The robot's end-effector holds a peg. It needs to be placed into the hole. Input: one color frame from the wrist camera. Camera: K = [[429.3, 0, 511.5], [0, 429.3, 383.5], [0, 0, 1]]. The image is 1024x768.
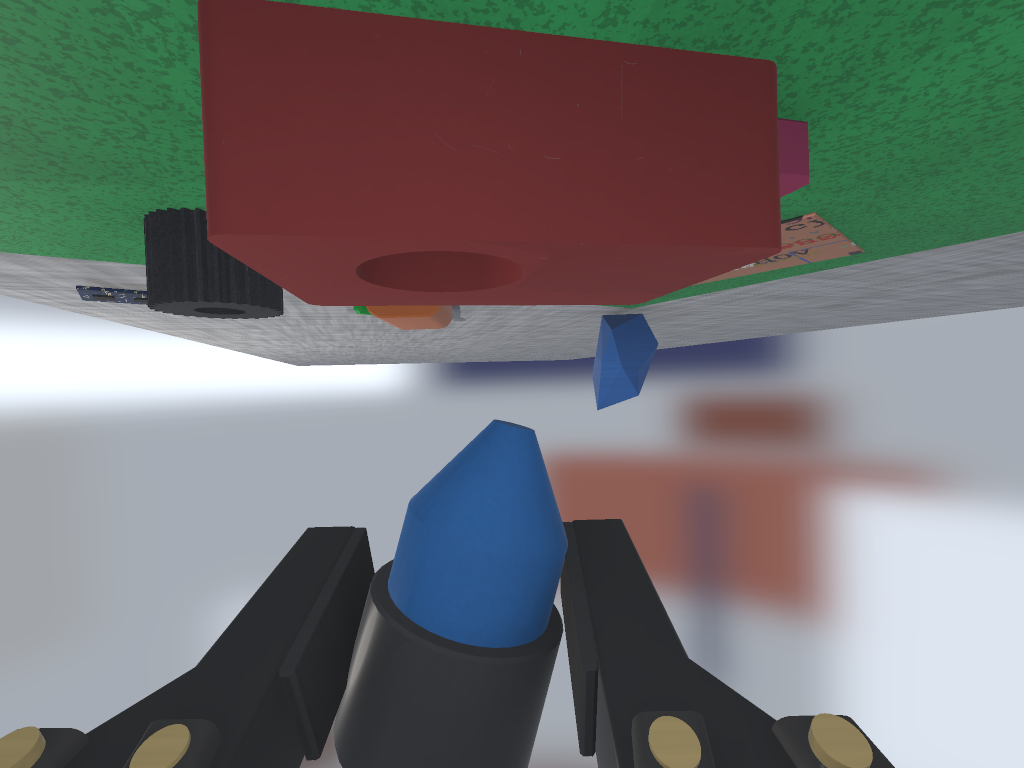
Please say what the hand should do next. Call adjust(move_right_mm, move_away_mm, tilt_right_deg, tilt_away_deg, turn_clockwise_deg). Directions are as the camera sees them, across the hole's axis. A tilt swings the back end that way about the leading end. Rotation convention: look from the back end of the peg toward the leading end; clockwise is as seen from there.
adjust(-11.2, 4.1, 17, 0, 0)
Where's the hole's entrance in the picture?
[442, 275]
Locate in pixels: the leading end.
[514, 425]
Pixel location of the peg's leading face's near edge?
[515, 427]
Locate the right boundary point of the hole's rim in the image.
[524, 274]
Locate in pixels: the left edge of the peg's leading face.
[493, 419]
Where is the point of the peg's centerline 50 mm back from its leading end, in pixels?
[438, 714]
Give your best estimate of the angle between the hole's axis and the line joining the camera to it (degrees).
76.5 degrees
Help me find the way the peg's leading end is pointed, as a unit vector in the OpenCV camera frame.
[0.25, -0.97, 0.01]
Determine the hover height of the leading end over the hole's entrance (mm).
26.3 mm
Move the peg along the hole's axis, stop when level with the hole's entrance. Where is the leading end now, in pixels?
[508, 268]
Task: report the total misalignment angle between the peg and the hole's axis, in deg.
16.8 degrees
